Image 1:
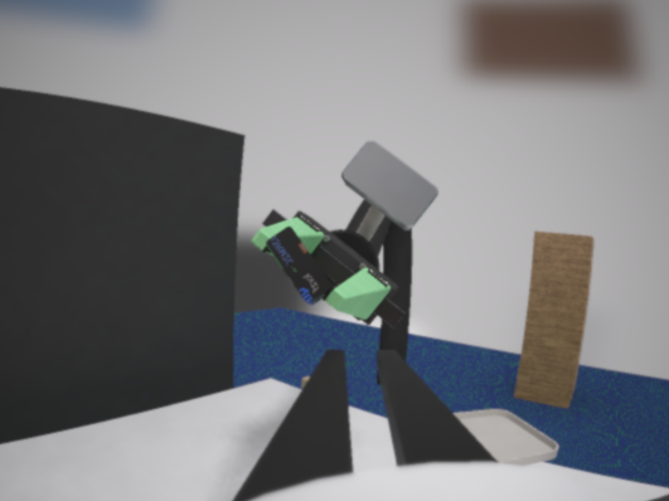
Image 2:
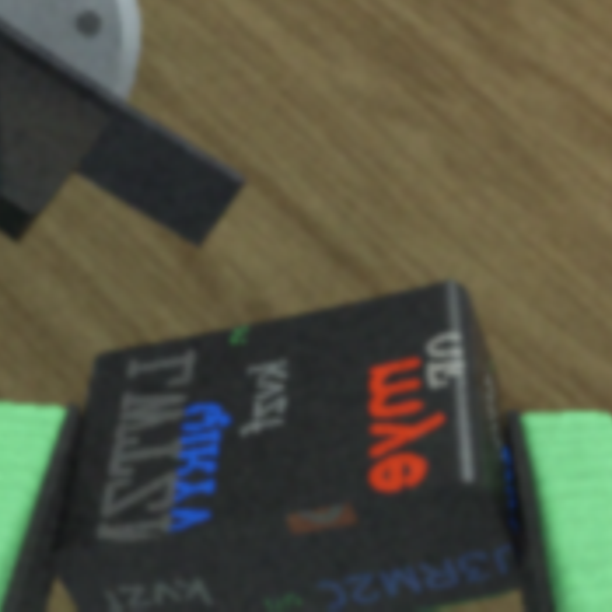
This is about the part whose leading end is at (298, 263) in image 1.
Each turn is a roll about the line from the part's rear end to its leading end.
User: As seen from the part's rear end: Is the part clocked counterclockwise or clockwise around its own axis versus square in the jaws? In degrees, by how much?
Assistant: counterclockwise, 17 deg
